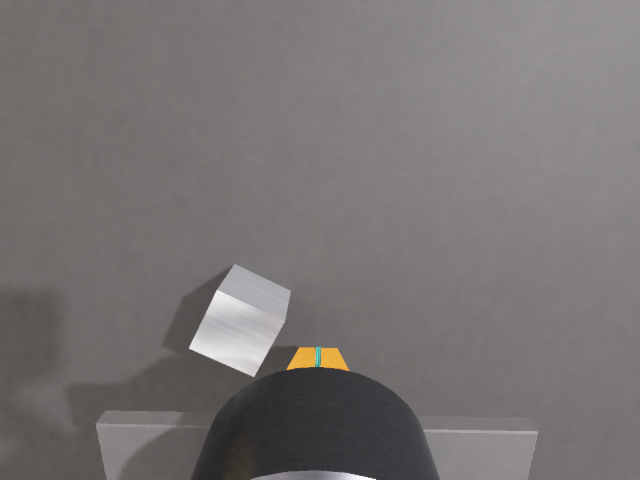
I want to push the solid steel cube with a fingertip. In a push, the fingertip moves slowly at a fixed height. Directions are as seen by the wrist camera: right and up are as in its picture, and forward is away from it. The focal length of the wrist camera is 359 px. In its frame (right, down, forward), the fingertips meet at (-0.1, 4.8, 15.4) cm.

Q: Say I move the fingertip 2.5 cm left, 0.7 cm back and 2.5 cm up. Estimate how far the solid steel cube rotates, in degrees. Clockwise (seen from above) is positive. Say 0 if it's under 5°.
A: -42
